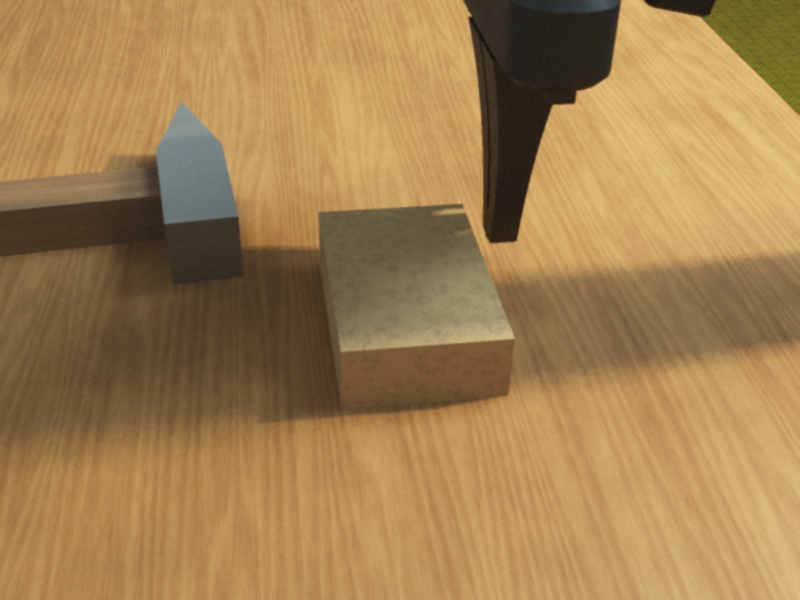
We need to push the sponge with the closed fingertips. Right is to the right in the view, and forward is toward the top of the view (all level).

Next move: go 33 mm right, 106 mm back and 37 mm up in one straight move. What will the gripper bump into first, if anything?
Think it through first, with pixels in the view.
Path of the gripper's tip: [499, 236] to [625, 309]
Height above the table: 13 mm to 50 mm
Nothing is in the way.
Answer: Nothing
